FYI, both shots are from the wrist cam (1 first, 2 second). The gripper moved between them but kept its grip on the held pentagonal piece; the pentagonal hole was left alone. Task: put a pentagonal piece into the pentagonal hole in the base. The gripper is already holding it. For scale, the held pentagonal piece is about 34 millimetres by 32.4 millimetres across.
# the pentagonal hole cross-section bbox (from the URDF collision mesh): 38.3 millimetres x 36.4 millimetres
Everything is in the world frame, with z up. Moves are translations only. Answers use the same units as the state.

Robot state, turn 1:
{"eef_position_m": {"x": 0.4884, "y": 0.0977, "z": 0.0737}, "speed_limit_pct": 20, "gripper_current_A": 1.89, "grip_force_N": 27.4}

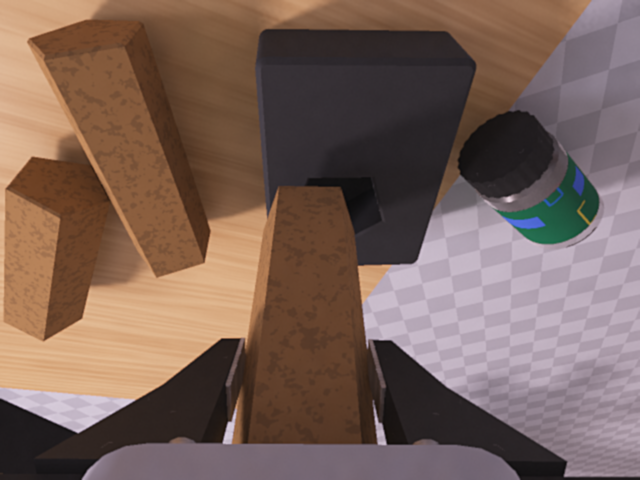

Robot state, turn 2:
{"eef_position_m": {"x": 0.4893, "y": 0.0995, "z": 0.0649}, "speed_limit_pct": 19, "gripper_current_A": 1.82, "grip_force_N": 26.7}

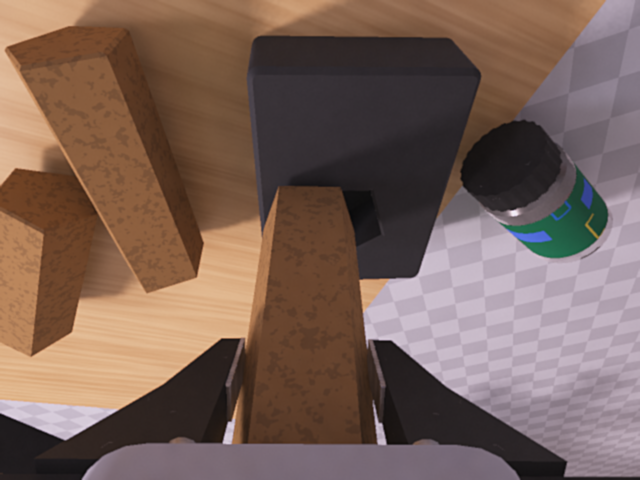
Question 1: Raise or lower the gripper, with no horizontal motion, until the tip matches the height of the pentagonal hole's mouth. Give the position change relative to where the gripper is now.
{"x": 0.0000, "y": 0.0000, "z": -0.0030}
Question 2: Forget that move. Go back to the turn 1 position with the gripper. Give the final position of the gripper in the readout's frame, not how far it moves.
{"x": 0.4884, "y": 0.0977, "z": 0.0737}
